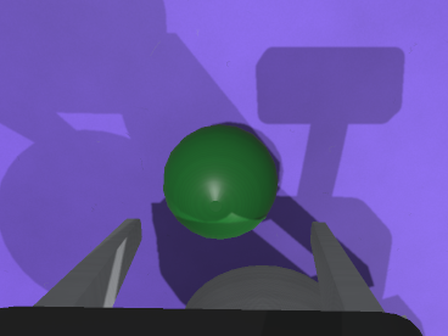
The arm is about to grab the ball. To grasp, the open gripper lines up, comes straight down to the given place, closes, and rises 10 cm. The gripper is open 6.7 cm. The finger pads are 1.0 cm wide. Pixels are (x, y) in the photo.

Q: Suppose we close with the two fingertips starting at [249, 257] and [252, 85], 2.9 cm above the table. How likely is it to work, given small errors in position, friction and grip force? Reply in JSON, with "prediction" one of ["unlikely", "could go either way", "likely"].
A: {"prediction": "could go either way"}
